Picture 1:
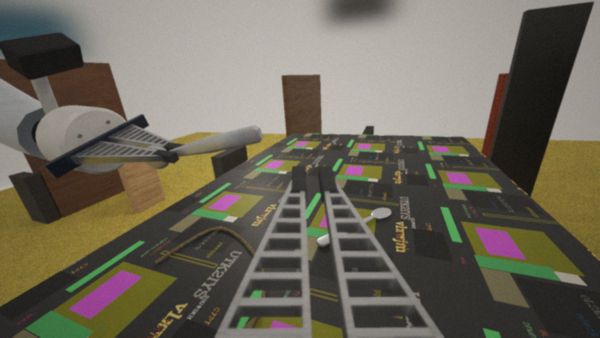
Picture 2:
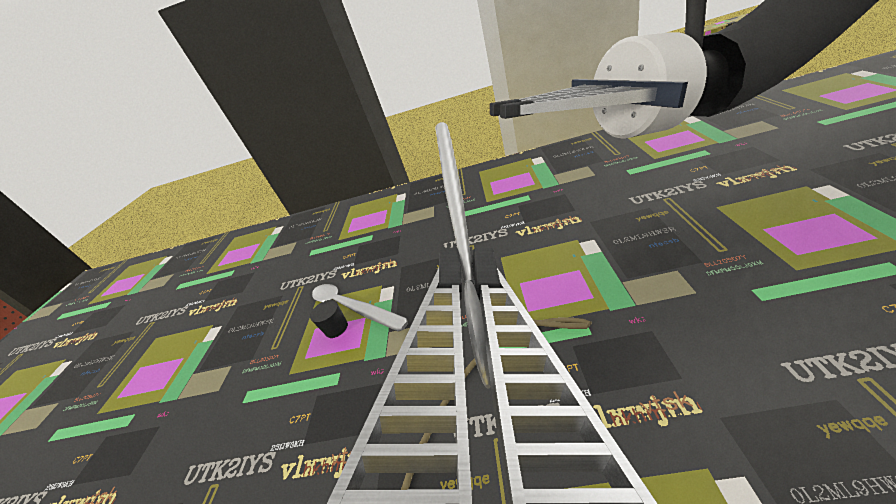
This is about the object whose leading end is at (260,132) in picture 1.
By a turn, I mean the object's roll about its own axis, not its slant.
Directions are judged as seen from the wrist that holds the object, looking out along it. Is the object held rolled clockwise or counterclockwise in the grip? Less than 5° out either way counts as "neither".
Counterclockwise

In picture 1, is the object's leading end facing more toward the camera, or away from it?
Toward
